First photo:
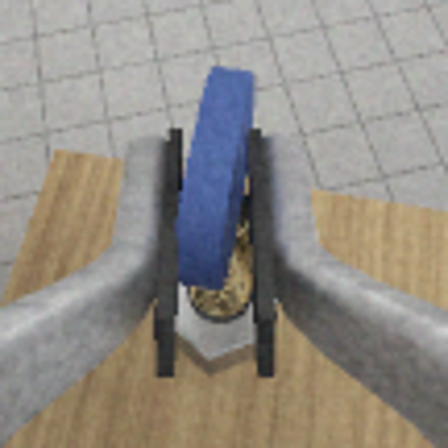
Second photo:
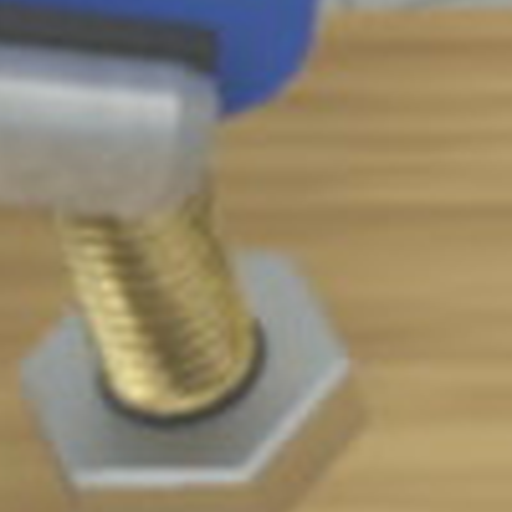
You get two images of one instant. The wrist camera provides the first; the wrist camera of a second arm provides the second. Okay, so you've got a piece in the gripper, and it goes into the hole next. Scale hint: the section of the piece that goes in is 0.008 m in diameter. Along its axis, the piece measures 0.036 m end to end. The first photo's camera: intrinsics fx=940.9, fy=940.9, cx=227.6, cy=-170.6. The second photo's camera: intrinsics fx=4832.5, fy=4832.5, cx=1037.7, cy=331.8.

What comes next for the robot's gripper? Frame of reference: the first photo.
It's lined up and straight, so guide it straight in.
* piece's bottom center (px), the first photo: (221, 286)
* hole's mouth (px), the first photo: (220, 288)
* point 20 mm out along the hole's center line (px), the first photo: (219, 208)
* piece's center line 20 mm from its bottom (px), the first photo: (219, 206)
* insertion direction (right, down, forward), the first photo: [0.00, 0.78, 0.63]
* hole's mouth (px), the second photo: (180, 361)
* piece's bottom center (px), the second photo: (177, 354)
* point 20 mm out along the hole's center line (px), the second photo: (94, 88)
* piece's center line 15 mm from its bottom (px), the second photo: (113, 151)
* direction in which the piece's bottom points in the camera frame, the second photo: [0.07, 0.65, 0.76]
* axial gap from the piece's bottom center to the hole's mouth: 0.6 mm
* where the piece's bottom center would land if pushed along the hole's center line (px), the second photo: (180, 362)
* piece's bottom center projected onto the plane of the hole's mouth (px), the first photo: (221, 289)
